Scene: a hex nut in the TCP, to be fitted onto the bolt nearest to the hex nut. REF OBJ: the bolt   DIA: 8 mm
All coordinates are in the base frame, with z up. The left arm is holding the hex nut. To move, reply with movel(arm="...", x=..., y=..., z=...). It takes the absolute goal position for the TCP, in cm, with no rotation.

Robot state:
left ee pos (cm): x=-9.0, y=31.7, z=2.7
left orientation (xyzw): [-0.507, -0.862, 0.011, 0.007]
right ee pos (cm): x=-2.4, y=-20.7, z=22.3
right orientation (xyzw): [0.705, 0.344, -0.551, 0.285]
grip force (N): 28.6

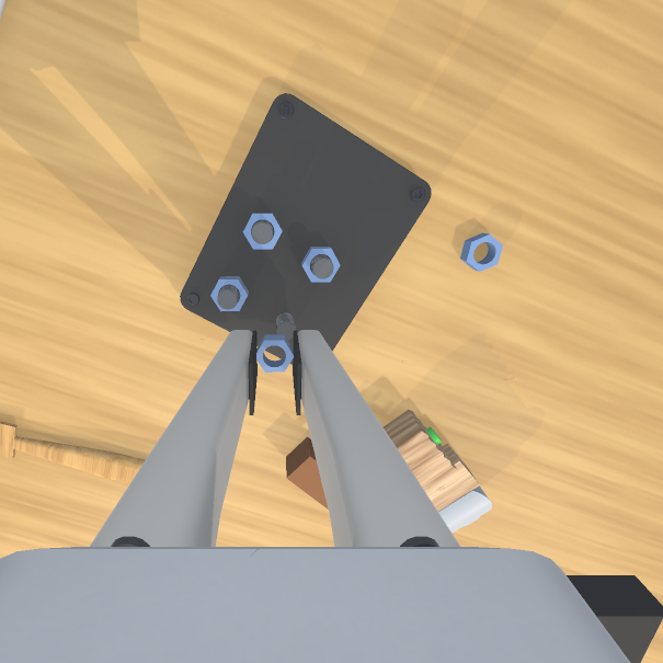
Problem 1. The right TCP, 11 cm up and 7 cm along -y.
movel(arm="right", x=-2.4, y=-27.7, z=33.3)
